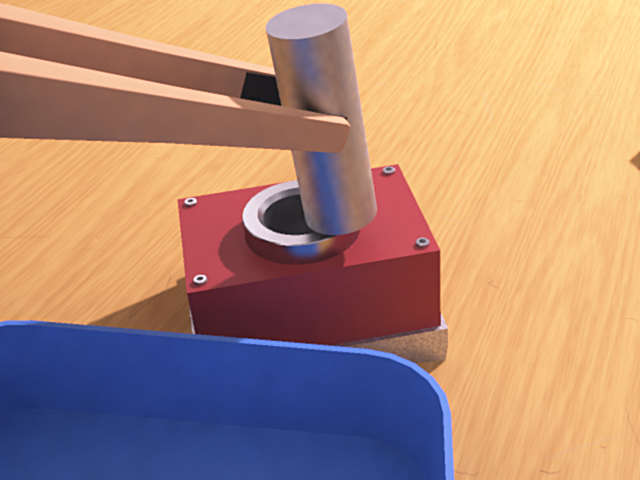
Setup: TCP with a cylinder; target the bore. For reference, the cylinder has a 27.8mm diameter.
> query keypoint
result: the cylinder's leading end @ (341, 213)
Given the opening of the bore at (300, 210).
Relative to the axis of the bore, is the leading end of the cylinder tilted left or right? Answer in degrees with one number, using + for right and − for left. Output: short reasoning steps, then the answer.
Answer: Leading end at (341, 213)
50 mm back along its center line: (320, 98)
If it were straight, that would be at (332, 96)
The difference has a component of 12.1 px left
At about 2.83 px/mm, that's 12.1 / 2.83 = 4.3 mm
Its back end leans asin(4.3 / 50) = 5° that way, so its leading end points right
Answer: 5
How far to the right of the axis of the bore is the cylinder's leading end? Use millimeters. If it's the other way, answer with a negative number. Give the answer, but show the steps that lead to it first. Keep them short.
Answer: Leading end at (341, 213), bore at (300, 210)
Gap along the axis ≈ 2.4 mm
Pushed straight in, it lands at (341, 218)
Its miss has a component of 40.2 px right
Scale that way ≈ 2.57 px/mm
Offset = 40.2 / 2.57 = 15.6 mm
Answer: 15.6
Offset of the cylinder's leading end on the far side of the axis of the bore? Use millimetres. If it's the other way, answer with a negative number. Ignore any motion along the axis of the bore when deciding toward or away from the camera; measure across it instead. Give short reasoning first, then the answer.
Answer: Leading end at (341, 213), bore at (300, 210)
Gap along the axis ≈ 2.4 mm
Pushed straight in, it lands at (341, 218)
Its miss has a component of 12.0 px to the near side
Scale that way ≈ 1.43 px/mm
Offset = 12.0 / 1.43 = 8.4 mm
Answer: -8.4
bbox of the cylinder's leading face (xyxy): [305, 192, 376, 235]
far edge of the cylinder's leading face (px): (338, 193)
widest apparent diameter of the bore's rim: 76 px
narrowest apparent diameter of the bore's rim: 42 px
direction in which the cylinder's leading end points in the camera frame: [0.16, 0.80, 0.58]
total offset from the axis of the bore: 17.7 mm
